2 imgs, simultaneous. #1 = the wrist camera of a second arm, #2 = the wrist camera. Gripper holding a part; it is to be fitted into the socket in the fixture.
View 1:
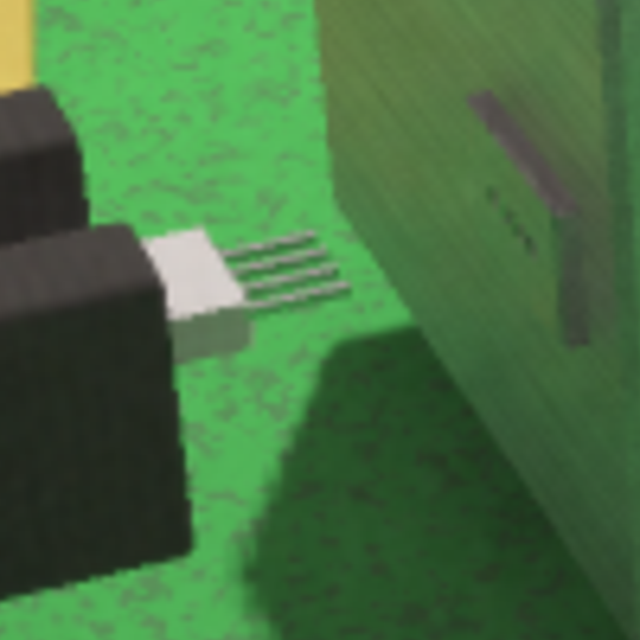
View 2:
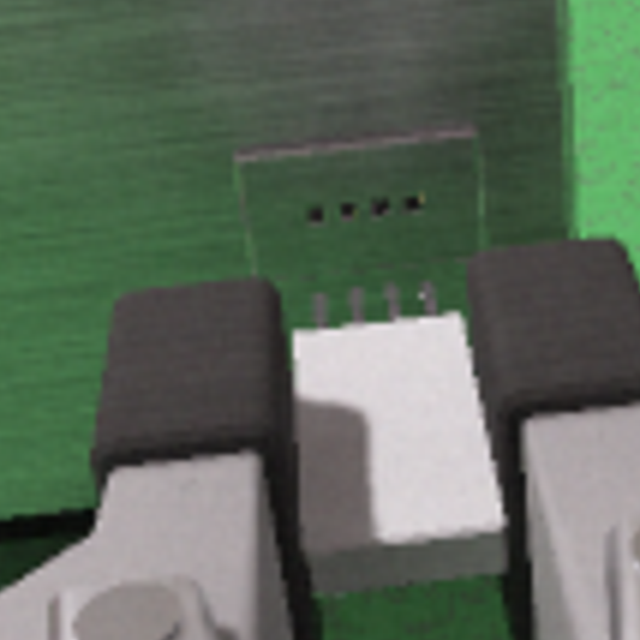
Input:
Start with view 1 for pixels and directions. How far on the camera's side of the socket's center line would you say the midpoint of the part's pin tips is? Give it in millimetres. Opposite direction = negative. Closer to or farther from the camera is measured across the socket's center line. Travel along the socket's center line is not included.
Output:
-0.1
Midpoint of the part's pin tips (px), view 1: (332, 262)
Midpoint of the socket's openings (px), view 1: (511, 221)
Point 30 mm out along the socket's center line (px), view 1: (87, 318)
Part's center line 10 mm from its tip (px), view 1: (190, 295)
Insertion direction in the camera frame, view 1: [0.95, -0.21, 0.24]
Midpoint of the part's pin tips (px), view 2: (373, 291)
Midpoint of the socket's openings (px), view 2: (364, 209)
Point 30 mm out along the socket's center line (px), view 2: (390, 424)
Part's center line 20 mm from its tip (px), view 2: (393, 451)
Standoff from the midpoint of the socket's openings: 12.8 mm
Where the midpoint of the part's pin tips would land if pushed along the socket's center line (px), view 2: (363, 210)
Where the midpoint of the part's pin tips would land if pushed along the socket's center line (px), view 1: (511, 221)
